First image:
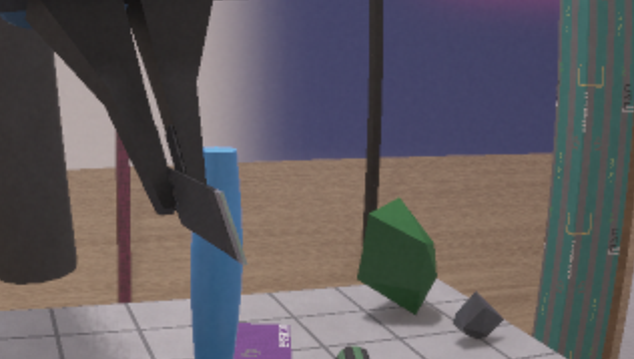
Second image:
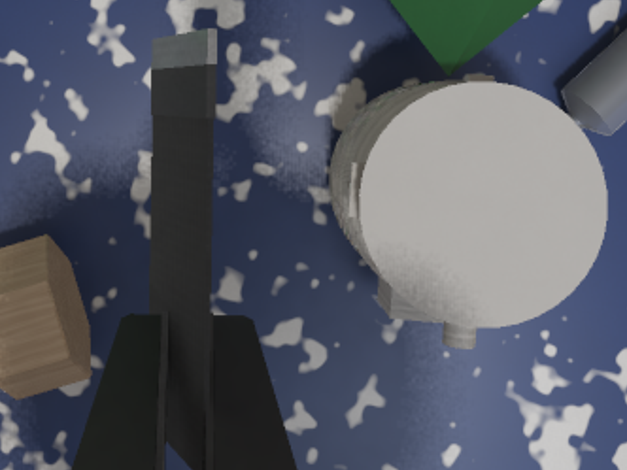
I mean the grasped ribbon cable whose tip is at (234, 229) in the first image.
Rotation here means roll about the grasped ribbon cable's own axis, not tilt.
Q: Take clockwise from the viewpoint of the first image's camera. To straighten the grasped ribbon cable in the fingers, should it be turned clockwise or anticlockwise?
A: Clockwise

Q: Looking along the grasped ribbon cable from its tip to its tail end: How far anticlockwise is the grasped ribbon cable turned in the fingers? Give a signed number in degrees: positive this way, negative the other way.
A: +18

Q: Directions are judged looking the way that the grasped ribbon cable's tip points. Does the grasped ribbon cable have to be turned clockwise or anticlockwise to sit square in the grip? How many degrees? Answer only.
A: 18° anticlockwise
